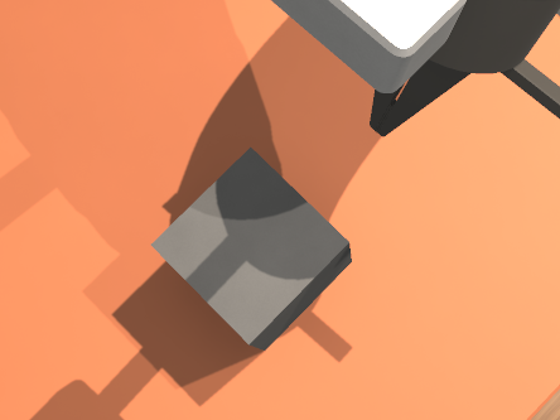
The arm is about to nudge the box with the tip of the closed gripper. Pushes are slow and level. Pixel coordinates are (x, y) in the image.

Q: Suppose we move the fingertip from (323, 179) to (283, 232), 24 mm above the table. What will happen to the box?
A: It slides along with almost no turn.
